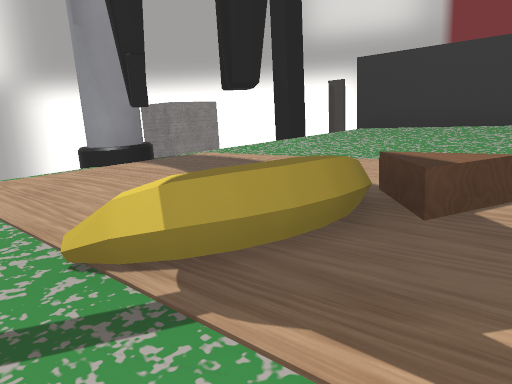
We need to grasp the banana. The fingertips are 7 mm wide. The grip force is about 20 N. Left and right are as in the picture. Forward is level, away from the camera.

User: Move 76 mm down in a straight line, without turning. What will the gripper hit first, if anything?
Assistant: The table
